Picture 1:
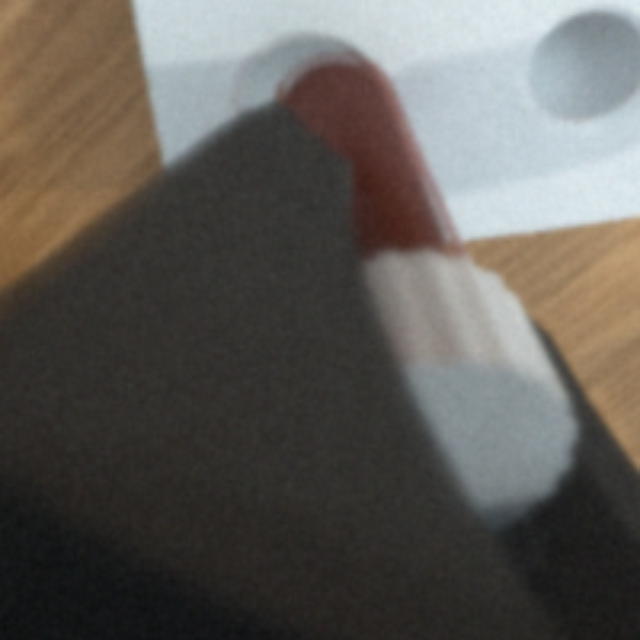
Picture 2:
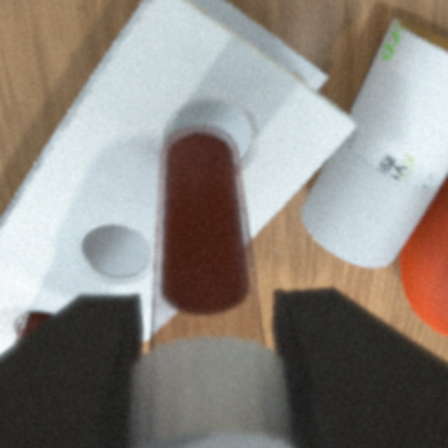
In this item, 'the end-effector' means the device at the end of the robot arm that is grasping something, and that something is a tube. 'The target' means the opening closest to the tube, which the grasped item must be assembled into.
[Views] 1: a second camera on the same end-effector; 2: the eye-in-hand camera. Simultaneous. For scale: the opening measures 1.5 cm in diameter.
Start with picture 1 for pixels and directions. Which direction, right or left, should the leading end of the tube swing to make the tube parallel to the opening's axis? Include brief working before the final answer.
Leading end at (334, 106)
30 mm back along its center line: (371, 247)
If it were straight, that would be at (339, 277)
The difference has a component of 31.3 px right
At about 11.84 px/mm, that's 31.3 / 11.84 = 2.6 mm
Its rear end leans asin(2.6 / 30) = 5° that way, so its leading end points left
Answer: Right
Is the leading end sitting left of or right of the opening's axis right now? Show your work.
Leading end at (334, 106), opening at (306, 100)
Gap along the axis ≈ 1.0 mm
Pushed straight in, it lands at (333, 101)
Its miss has a component of 27.0 px right
Scale that way ≈ 8.65 px/mm
Offset = 27.0 / 8.65 = 3.1 mm
Answer: Right
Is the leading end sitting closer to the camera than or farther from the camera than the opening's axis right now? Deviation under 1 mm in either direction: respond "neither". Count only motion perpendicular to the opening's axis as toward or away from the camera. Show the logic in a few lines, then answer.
Picture 1: leading end at (334, 106), opening at (306, 100)
Picture 2: leading end at (199, 154), opening at (211, 141)
Let g be the gap along the axis, d the offset away from picture 1's camera, and s the offset to the right in picture 1
s ≈ 3.1 mm
In picture 1 it looks 0.5 mm out along the axis: 0.49 g + 0.87 d - 0.03 s = 0.5
In picture 2 it looks 2.4 mm out along the axis: 0.47 g - 0.62 d + 0.63 s = 2.4
Solving: g = 1.1 mm, d = 0.1 mm
Answer: neither
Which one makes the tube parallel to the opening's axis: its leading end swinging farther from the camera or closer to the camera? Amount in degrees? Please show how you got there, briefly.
If it were straight, the tube would be seen about 30° from end-on
It's seen about 25° from end-on
Its rear end leans 30 - 25 = 5° closer to the camera, so its leading end points farther from the camera
Answer: Closer, 5°
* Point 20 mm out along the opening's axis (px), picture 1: (304, 202)
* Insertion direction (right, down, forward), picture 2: [0.02, -0.41, 0.91]
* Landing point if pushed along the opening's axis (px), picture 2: (199, 151)
